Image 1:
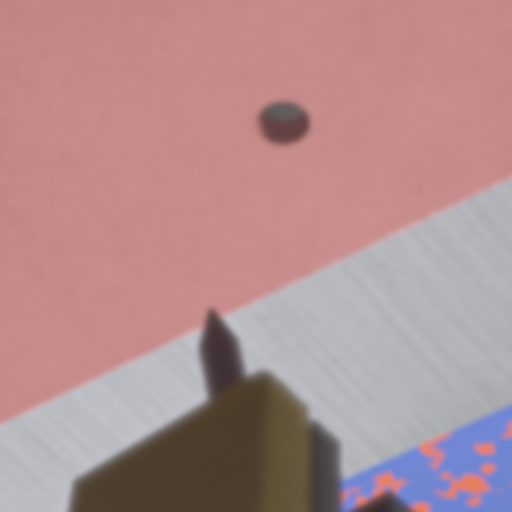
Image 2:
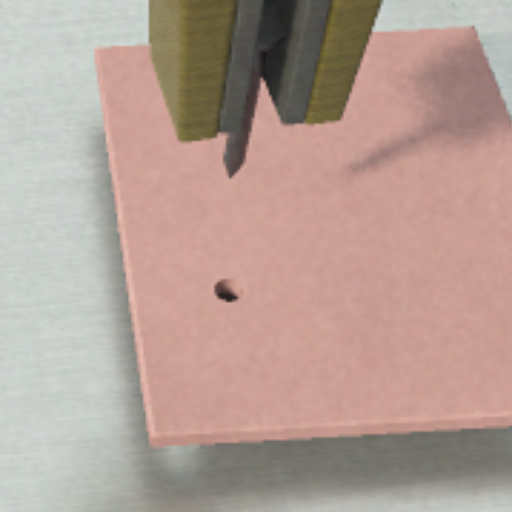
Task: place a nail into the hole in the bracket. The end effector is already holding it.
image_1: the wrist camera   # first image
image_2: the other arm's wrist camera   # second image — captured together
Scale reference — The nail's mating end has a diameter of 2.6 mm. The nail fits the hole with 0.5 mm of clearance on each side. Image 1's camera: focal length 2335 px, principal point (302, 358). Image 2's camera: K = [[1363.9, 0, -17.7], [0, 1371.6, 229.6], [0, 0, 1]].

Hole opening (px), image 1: (283, 123)
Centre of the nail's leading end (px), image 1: (211, 310)
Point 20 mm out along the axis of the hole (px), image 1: (284, 319)
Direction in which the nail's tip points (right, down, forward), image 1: [-0.16, -0.61, 0.78]
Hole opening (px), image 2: (228, 290)
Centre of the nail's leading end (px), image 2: (230, 177)
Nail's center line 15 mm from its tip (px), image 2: (244, 103)
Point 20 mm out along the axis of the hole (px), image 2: (247, 185)
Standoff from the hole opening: 15.1 mm
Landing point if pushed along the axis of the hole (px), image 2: (217, 254)
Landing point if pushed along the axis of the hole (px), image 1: (215, 165)
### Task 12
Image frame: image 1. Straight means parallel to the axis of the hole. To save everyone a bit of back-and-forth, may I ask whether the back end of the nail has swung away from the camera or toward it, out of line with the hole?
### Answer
Toward
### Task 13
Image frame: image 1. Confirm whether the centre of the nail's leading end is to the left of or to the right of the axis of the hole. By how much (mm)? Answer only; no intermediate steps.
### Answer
4.4 mm left
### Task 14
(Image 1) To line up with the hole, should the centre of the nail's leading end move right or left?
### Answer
Right
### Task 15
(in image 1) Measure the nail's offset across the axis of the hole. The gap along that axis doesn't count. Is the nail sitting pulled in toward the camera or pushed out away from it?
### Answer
Pushed out away from the camera, 3.5 mm.
